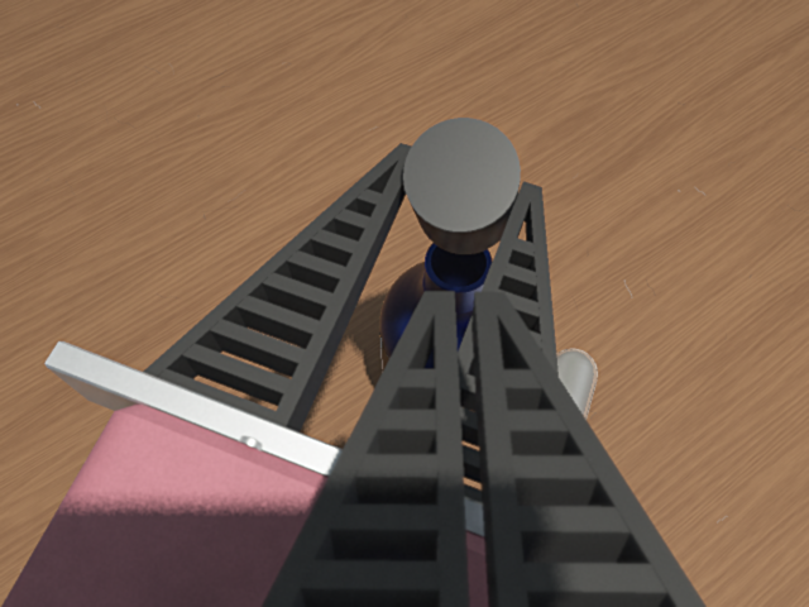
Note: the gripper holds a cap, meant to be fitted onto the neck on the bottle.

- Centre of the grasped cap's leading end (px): (465, 205)
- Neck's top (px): (458, 261)
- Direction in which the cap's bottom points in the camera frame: [0.12, 0.11, 0.99]
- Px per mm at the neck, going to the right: 3.2
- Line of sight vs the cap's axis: 14°

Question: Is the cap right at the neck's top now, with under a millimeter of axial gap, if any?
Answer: No
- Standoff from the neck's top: 35.2 mm
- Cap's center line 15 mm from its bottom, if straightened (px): (470, 172)
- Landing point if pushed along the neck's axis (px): (456, 267)

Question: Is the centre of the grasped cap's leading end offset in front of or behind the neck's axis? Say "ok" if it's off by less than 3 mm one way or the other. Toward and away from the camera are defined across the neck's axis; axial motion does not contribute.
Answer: ok

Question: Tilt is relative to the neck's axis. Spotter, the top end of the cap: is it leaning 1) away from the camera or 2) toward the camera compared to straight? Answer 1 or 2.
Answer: 2

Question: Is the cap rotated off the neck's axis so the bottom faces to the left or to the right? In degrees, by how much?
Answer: 4° right

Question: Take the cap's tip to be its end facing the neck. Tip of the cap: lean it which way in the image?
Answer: Left
